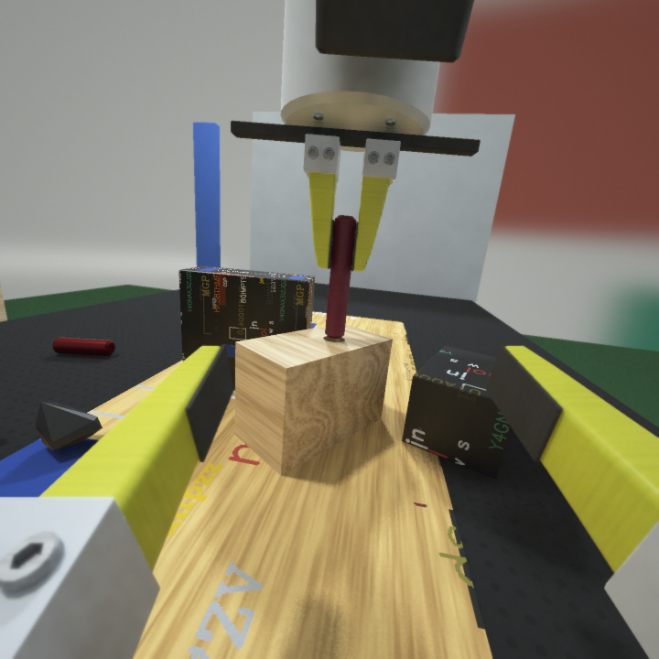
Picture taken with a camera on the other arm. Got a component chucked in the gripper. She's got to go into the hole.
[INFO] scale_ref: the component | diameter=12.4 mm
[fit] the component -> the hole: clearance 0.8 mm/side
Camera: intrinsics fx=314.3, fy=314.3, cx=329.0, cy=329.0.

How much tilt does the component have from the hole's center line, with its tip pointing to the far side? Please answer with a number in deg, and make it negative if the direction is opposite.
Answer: +0.1

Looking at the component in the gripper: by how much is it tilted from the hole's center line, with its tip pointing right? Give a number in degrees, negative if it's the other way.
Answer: -0.1
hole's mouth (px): [334, 338]
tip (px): [334, 336]
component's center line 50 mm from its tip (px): [342, 255]
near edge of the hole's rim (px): [333, 342]
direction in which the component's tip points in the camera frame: [-0.09, 0.96, 0.26]
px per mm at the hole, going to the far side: 0.5
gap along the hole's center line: 0.002 m
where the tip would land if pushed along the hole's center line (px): [334, 338]
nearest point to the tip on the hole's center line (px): [334, 336]
